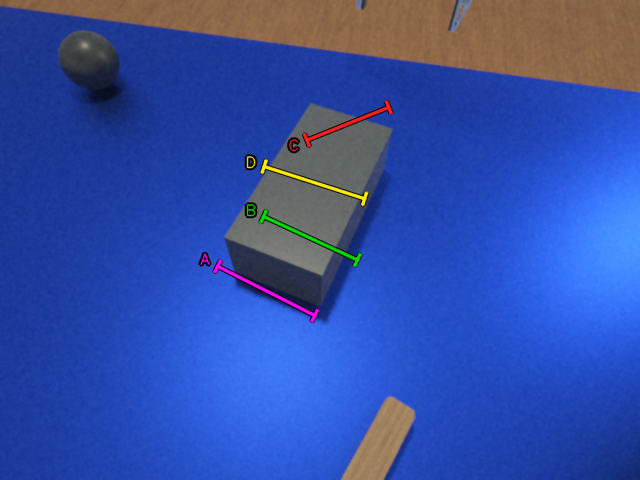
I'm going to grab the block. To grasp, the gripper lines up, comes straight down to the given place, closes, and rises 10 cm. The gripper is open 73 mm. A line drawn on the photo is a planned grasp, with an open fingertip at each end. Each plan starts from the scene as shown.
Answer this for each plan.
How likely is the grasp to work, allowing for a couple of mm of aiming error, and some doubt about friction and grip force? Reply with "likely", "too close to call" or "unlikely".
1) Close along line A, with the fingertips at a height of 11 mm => unlikely
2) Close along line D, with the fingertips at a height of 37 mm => likely
